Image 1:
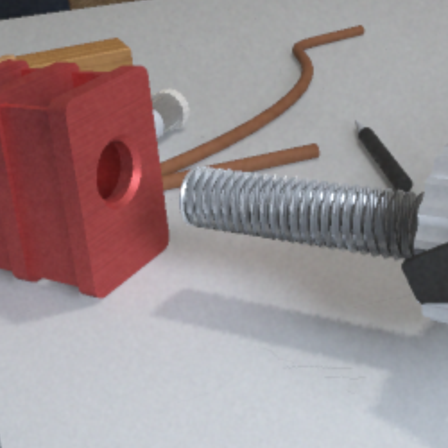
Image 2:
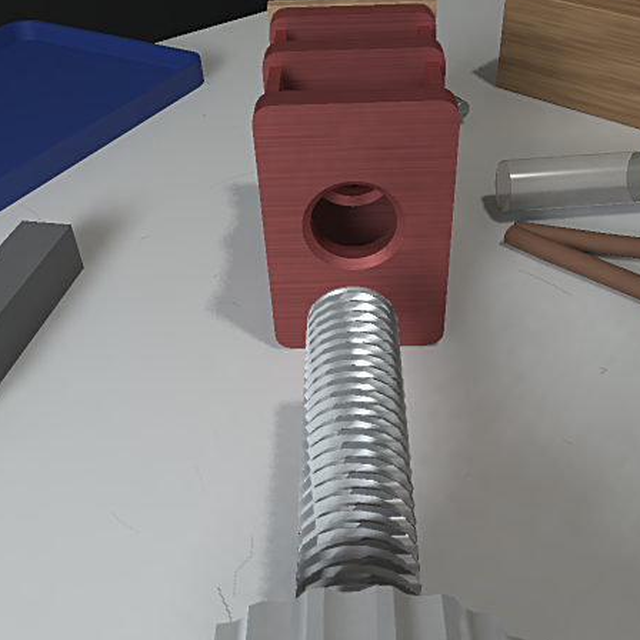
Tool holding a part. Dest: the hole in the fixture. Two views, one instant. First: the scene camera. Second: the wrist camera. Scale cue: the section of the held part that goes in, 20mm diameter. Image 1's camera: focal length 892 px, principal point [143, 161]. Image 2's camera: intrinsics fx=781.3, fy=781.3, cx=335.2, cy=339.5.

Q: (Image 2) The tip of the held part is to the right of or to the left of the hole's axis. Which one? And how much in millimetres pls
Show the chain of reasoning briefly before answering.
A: Tip at [351, 320], hole at [353, 227]
Gap along the axis ≈ 29.8 mm
Pushed straight in, it lands at [350, 242]
Its miss has a component of 3.9 px to the left
Scale that way ≈ 4.1 px/mm
Offset = 3.9 / 4.1 = 1.0 mm
=> left, 1.0 mm
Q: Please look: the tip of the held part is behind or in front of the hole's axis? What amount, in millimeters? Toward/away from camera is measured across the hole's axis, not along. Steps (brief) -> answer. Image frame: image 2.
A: Image 2: tip at [351, 320], hole at [353, 227]
Image 1: tip at [194, 195], hole at [119, 172]
Let g be the gap along the axis, d the offset away from image 2's camera, and s the offset to the right in image 2
s ≈ -0.9 mm
In image 2 it looks 19.9 mm out along the axis: 0.54 g + 0.84 d = 19.9
In image 1 it looks 24.7 mm out along the axis: 0.81 g + 0.26 d + 0.53 s = 24.7
Solving: g = 29.6 mm, d = 4.7 mm
=> behind, 4.7 mm
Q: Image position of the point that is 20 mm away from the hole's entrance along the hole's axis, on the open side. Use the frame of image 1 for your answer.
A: [168, 178]
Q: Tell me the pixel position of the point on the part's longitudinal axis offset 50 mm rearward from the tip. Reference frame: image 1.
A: [341, 216]
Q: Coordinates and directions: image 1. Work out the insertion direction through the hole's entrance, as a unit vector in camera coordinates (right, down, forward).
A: [-0.82, -0.10, 0.57]
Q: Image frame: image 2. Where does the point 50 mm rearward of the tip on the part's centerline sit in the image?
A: [356, 509]
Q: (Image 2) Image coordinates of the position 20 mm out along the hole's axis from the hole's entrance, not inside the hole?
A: [355, 276]
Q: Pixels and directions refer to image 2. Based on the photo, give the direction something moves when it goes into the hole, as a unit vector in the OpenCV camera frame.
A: [0.00, -0.66, 0.75]
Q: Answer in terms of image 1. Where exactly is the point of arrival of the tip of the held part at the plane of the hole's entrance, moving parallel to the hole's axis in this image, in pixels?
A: [119, 185]
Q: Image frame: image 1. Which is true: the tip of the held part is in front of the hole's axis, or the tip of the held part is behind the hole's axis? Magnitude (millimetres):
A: behind, 1.1 mm
